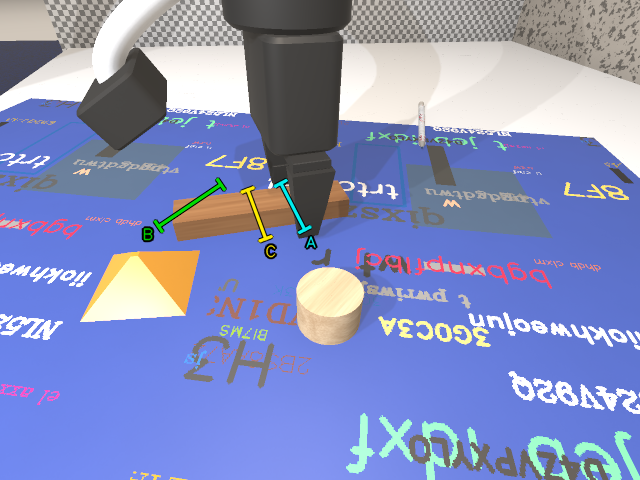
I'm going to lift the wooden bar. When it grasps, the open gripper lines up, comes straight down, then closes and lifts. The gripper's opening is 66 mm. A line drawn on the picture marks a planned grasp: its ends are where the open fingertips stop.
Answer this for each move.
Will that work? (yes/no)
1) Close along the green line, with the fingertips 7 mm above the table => no
